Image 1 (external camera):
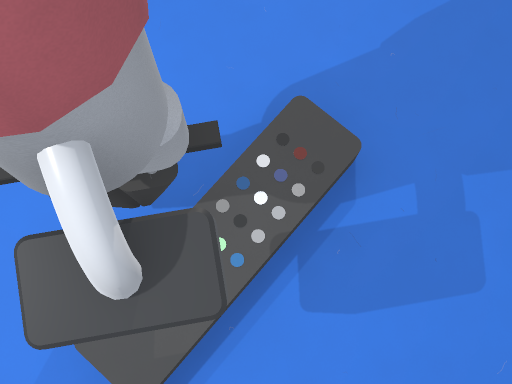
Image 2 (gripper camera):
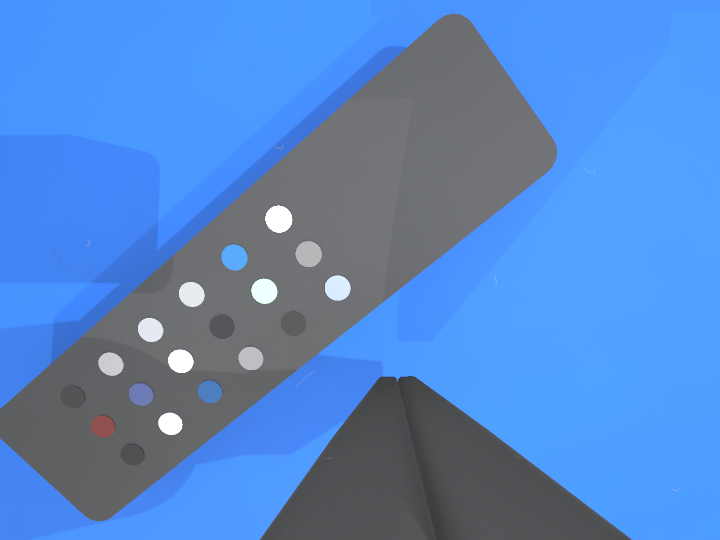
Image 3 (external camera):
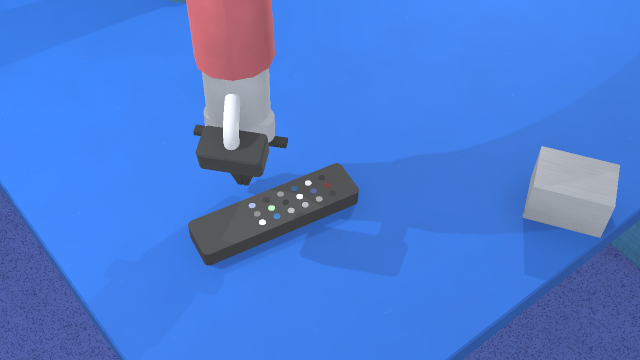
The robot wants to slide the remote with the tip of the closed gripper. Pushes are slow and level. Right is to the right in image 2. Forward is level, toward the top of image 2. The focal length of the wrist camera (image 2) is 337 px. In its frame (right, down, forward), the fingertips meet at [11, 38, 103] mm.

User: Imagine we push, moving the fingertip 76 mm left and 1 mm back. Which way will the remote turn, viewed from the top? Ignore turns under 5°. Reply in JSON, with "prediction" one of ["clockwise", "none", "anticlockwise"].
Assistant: {"prediction": "clockwise"}
